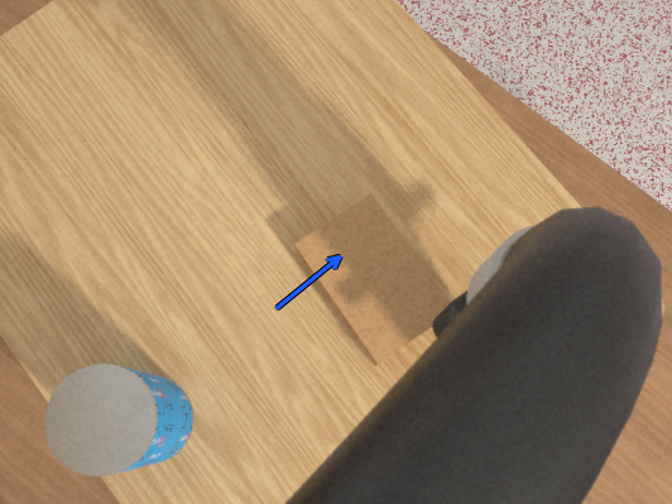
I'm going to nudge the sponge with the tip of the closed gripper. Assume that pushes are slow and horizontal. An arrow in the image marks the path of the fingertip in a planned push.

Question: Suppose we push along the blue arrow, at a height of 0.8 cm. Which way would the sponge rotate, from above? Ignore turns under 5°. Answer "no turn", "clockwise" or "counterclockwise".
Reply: clockwise
